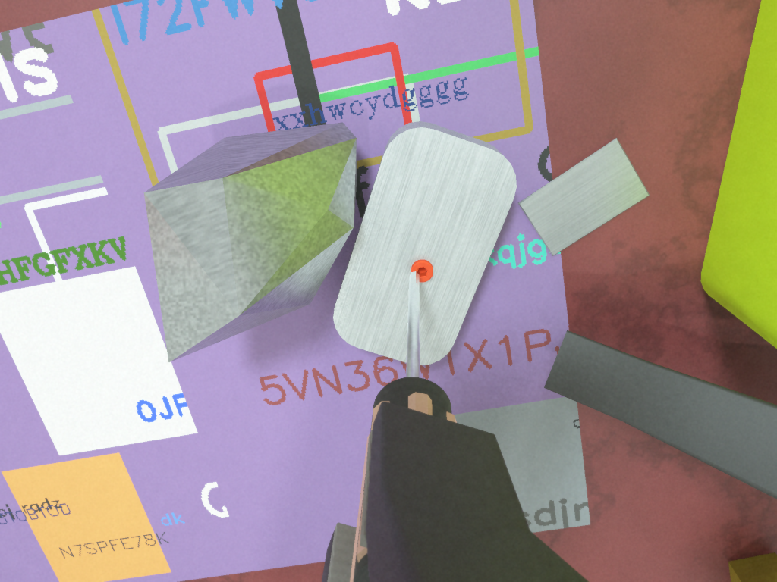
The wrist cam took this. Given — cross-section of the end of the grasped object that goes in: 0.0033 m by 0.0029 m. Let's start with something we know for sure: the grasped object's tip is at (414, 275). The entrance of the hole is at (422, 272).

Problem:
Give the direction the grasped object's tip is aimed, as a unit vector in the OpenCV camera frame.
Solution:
[0.04, -0.41, 0.91]
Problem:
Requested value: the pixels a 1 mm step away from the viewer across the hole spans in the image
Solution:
2.8
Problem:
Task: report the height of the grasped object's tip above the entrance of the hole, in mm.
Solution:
5.0
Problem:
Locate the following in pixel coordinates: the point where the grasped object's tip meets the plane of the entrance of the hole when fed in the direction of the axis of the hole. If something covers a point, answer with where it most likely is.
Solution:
(414, 270)
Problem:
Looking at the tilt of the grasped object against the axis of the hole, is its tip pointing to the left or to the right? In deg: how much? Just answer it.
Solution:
1.1° right
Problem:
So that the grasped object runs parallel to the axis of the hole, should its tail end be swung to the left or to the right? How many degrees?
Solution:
1.1° right
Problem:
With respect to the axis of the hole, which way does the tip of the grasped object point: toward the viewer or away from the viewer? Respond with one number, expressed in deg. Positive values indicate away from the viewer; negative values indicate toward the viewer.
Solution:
-2.8
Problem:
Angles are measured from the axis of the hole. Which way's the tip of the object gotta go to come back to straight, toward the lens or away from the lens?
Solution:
Away
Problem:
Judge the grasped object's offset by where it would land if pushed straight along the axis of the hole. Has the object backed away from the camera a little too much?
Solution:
No
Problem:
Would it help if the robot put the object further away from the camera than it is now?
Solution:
Yes
